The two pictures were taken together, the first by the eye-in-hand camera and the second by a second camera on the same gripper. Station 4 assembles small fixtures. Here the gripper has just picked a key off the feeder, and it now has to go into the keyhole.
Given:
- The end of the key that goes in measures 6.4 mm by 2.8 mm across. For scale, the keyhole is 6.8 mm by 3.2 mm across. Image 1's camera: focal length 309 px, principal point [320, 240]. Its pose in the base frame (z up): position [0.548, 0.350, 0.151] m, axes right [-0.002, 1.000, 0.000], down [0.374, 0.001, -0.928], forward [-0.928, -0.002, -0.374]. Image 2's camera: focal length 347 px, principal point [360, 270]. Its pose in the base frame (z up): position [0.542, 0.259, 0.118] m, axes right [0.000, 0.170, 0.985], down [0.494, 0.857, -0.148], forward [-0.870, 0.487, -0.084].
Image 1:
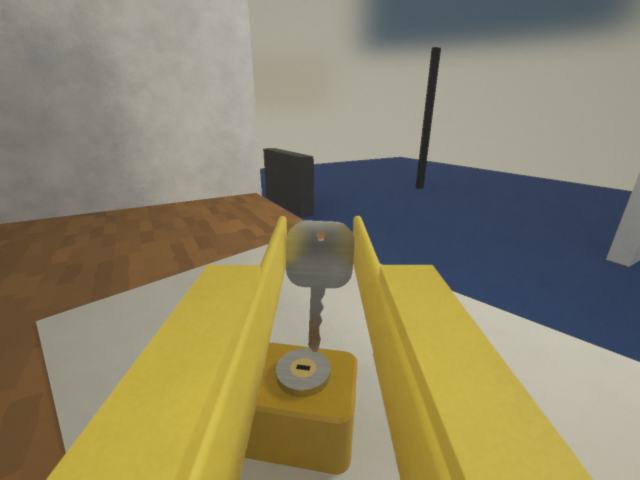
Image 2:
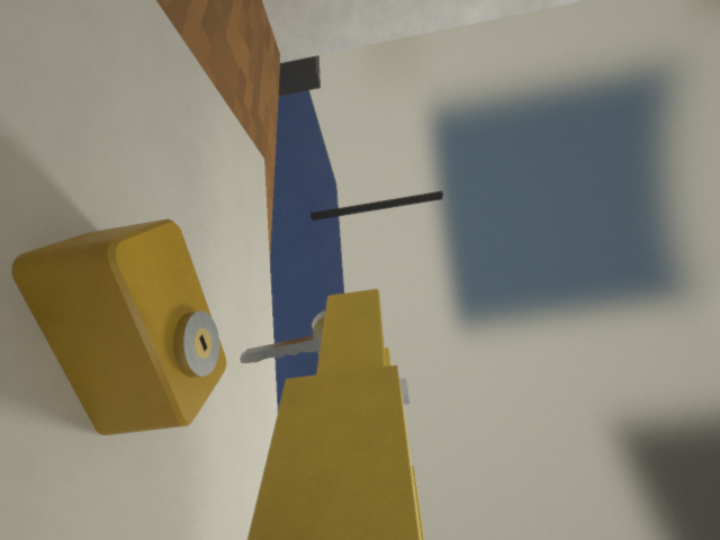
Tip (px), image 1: [315, 350]
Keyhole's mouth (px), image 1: [303, 367]
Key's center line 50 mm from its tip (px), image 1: [320, 240]
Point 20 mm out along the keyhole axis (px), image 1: [302, 333]
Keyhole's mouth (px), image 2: [203, 343]
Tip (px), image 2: [240, 359]
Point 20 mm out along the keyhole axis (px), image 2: [250, 336]
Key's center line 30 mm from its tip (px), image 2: [315, 343]
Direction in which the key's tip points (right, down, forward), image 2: [-0.98, 0.19, -0.09]
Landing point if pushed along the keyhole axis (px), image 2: [203, 364]
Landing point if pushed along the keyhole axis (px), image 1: [315, 377]
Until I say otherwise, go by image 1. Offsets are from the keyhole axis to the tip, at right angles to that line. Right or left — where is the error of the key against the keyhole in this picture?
Right
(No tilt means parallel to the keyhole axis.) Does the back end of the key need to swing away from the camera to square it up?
No
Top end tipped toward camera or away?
away
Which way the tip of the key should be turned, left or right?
It should be turned to the right.
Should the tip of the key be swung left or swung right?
It should be swung right.
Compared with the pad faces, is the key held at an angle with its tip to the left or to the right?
Left
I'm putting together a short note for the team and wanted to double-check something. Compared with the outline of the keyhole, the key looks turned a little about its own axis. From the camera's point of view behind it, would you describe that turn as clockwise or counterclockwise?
Counterclockwise
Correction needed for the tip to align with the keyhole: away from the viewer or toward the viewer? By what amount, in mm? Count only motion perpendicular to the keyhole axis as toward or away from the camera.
Away, 6.2 mm
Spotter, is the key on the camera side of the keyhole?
Yes
